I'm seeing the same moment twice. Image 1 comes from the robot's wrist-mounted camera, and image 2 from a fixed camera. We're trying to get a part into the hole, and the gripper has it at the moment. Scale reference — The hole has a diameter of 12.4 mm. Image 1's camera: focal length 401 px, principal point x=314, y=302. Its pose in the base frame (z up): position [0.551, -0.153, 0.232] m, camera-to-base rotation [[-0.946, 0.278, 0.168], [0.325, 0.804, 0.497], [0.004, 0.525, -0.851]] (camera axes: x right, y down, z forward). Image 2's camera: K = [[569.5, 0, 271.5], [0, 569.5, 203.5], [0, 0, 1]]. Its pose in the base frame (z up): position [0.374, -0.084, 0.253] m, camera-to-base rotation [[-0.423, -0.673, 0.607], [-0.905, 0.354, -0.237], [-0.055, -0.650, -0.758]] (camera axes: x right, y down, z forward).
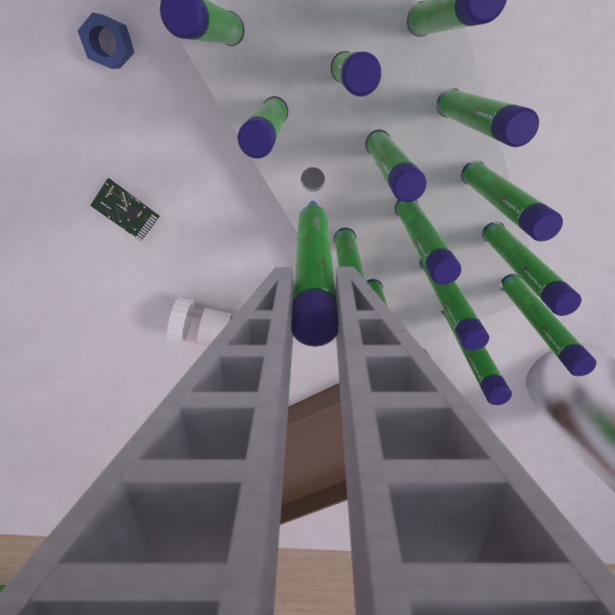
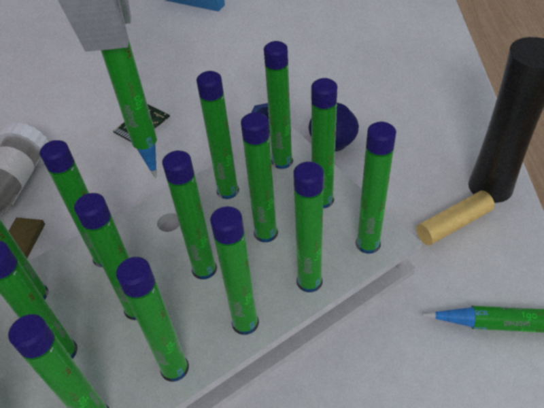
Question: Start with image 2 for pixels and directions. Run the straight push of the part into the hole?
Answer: Yes. It's lined up and straight, so slide it straight in.
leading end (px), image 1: x=312, y=200
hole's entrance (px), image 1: x=312, y=179
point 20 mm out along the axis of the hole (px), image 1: x=312, y=191
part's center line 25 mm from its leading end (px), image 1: x=313, y=220
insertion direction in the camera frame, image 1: [0.00, -0.52, 0.85]
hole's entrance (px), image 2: x=169, y=222
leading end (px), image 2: x=155, y=177
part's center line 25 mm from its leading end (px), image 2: x=143, y=138
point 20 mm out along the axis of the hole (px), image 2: x=161, y=196
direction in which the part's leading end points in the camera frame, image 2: [0.05, 0.65, 0.76]
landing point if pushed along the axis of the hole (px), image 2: x=169, y=222
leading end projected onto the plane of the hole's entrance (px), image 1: x=312, y=179
